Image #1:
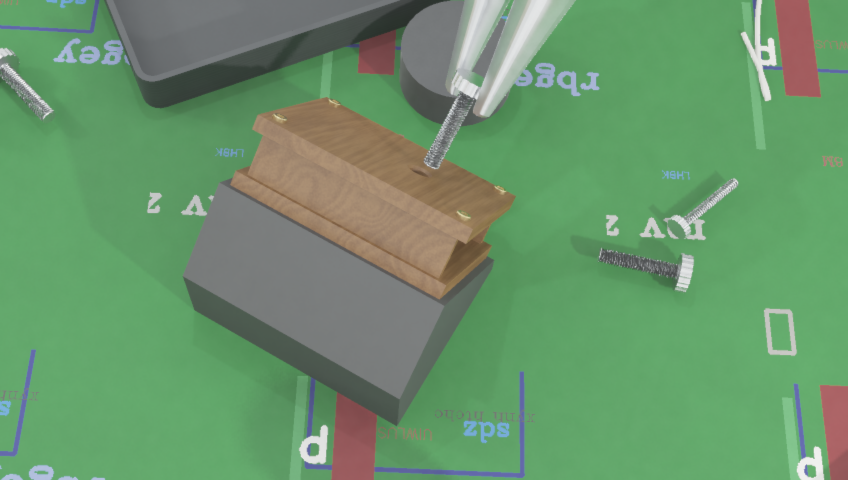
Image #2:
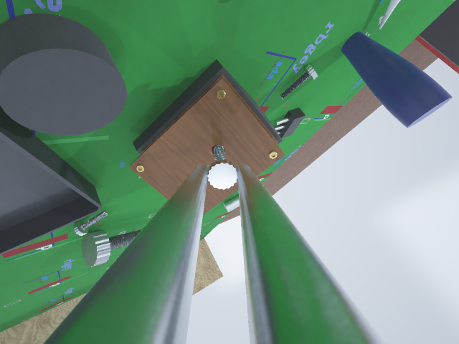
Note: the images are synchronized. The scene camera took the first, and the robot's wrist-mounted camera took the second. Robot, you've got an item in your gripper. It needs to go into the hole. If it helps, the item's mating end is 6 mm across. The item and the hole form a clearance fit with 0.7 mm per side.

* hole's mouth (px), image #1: x=419, y=170
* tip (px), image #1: x=430, y=164
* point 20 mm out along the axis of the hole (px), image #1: x=443, y=118
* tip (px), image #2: x=218, y=149
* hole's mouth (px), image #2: x=217, y=150
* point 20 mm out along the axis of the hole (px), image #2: x=216, y=165
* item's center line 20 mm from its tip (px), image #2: x=220, y=163
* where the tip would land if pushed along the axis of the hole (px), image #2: x=218, y=147
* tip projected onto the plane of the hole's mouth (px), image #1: x=426, y=173
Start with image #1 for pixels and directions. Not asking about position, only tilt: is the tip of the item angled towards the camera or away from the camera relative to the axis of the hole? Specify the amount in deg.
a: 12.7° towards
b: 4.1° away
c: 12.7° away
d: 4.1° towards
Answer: b
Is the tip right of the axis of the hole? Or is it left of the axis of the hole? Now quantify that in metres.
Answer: 0.0026 m right
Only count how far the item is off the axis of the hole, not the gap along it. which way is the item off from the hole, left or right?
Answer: right
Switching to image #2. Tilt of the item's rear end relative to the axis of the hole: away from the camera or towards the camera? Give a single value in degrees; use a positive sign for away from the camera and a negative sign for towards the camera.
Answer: -0.5
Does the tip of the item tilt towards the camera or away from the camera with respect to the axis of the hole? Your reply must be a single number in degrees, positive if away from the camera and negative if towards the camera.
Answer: 0.5
